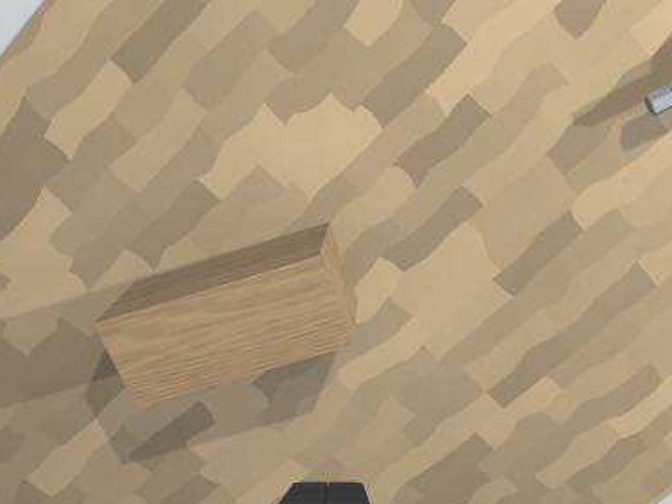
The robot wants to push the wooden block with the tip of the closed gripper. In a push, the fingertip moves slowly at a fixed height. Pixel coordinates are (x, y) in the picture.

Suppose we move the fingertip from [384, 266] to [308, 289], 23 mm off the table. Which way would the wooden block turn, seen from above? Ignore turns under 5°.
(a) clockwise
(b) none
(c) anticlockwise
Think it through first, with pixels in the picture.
In the picture, it goes mostly left.
The center of mass is at [236, 311].
The push's line passes through the center of mass.
Pushing left, through the center of mass, slides it with almost no turn.
Answer: b
